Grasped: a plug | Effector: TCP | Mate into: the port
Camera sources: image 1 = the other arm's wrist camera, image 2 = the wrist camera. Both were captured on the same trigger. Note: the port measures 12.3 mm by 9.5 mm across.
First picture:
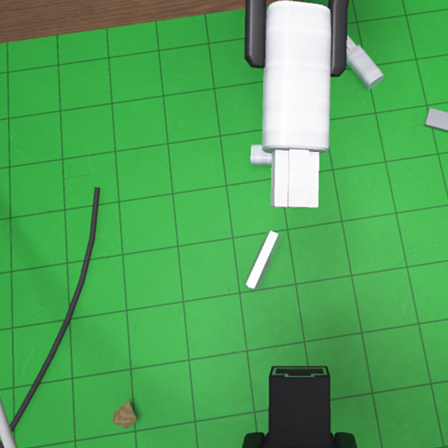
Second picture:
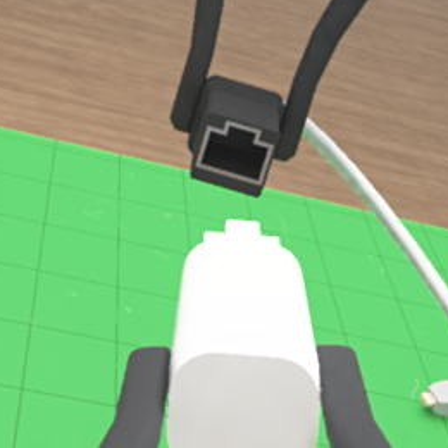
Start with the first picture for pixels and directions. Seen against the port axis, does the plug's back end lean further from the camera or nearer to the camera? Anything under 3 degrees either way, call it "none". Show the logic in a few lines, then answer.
Tip at (293, 207)
50 mm back along its center line: (297, 20)
If it were straight, that would be at (294, 30)
The difference has a component of 10.6 px nearer to the camera
At about 1.87 px/mm, that's 10.6 / 1.87 = 5.7 mm
Its back end leans asin(5.7 / 50) = 7° that way, so its tip points further from the camera
So: nearer

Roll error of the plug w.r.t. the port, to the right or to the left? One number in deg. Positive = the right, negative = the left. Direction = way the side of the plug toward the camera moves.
12

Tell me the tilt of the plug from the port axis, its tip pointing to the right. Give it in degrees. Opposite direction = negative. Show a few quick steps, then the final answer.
Tip at (293, 207)
50 mm back along its center line: (297, 20)
If it were straight, that would be at (294, 30)
The difference has a component of 3.5 px to the right
At about 3.65 px/mm, that's 3.5 / 3.65 = 1.0 mm
Its back end leans asin(1.0 / 50) = 1° that way, so its tip points to the left
So: -1
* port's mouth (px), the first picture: (299, 371)
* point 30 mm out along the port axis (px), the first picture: (299, 255)
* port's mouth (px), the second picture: (234, 155)
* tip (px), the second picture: (240, 255)
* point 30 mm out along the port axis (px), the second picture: (232, 217)
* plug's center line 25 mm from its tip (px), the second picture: (241, 317)
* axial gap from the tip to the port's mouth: 43.0 mm
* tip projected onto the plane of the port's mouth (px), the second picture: (241, 158)
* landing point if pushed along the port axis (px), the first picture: (293, 371)

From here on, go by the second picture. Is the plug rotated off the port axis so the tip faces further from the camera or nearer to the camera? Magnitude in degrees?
7 degrees further

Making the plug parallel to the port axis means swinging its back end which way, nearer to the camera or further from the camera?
further
